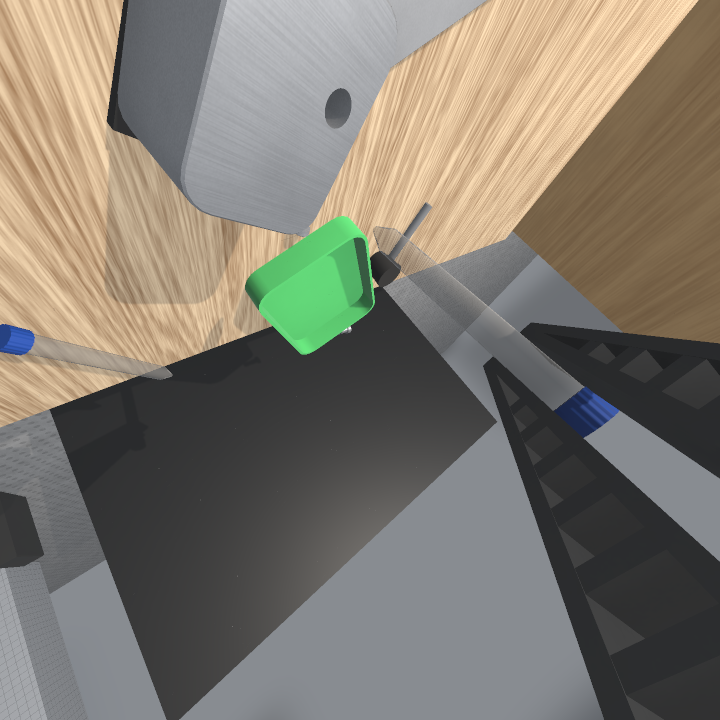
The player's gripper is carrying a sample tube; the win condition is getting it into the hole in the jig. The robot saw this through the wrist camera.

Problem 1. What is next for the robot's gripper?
Tilt the sample tube's rear end 9° farther from the camera, pivoting on its leading end. Move the sample tube 23.9 mm up in the image and 25.3 mm closer to the camera. Then push it straight in.
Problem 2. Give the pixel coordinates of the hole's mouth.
(338, 109)
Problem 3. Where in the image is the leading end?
(375, 229)
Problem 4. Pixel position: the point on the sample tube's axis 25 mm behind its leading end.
(411, 261)
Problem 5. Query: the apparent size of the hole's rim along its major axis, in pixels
41
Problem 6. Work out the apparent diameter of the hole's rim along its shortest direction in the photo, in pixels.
26
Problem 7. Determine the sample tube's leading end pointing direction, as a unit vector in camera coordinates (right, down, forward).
[-0.55, -0.70, 0.45]
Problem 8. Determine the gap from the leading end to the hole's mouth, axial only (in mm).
24.1
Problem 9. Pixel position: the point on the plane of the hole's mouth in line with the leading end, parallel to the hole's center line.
(341, 198)
